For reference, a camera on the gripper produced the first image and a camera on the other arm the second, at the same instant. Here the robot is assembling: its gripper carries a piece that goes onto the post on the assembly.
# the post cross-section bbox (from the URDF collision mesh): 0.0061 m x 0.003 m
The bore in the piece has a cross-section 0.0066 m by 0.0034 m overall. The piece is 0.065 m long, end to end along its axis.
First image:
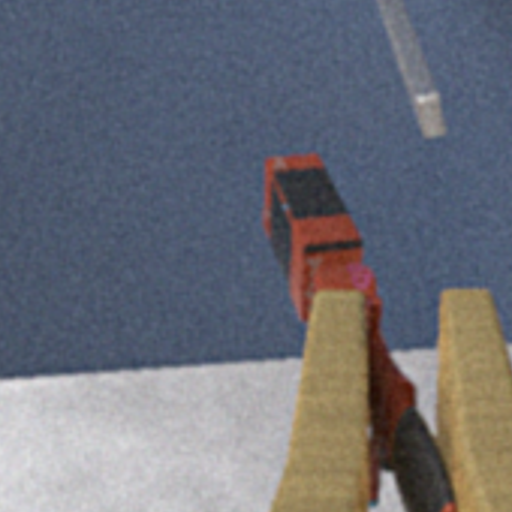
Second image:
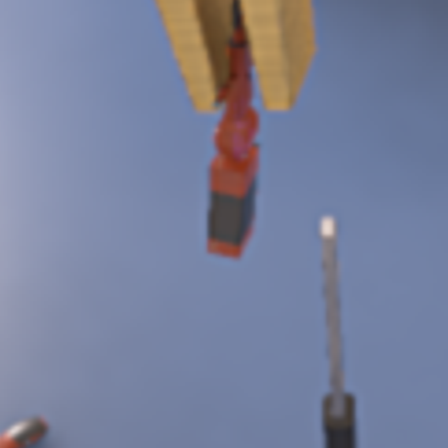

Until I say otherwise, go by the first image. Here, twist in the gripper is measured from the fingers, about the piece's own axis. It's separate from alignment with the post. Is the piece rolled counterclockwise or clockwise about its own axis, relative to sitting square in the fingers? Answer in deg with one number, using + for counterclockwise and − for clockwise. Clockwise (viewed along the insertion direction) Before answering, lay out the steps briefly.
Across its leading end, its midline runs from (264, 192) to (317, 187)
Square in the fingers, that would run from (264, 193) to (317, 186)
So it's rolled about 2° clockwise
So: -2
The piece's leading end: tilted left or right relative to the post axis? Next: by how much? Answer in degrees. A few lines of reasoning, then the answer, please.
Leading end at (291, 190)
50 mm back along its center line: (401, 434)
If it were straight, that would be at (334, 458)
The difference has a component of 70.9 px right
At about 10.41 px/mm, that's 70.9 / 10.41 = 6.8 mm
Its rear end leans asin(6.8 / 50) = 8° that way, so its leading end points left
So: left, 8°
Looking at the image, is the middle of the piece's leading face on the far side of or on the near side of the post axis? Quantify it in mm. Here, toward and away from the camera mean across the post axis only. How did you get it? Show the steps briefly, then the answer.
The first image: leading end at (291, 190), post at (432, 117)
The second image: leading end at (230, 241), post at (328, 226)
Let g be the gap along the axis, d the offset away from the first image's camera, and s the offset to the right in the first image
s ≈ -19.8 mm
In the first image it looks 2.4 mm out along the axis: 0.5 g + 0.86 d + 0.09 s = 2.4
In the second image it looks -2.0 mm out along the axis: 0.76 g - 0.64 d - 0.01 s = -2.0
Solving: g = 0.8 mm, d = 4.4 mm
So: far side, 4.4 mm
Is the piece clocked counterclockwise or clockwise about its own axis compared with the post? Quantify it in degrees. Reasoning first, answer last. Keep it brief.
Across its leading end, its midline runs from (264, 192) to (317, 187)
Matched to the post, that would run from (264, 198) to (317, 182)
So it's rolled about 14° clockwise
So: clockwise, 14°
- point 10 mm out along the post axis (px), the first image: (446, 156)
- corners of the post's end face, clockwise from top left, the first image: (417, 99), (439, 94), (446, 135), (424, 140)
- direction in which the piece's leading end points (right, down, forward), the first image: [-0.32, -0.33, 0.89]
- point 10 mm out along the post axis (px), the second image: (326, 187)
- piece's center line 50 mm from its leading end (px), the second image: (244, 27)
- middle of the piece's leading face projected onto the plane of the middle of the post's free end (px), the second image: (230, 244)
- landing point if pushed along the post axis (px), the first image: (290, 186)
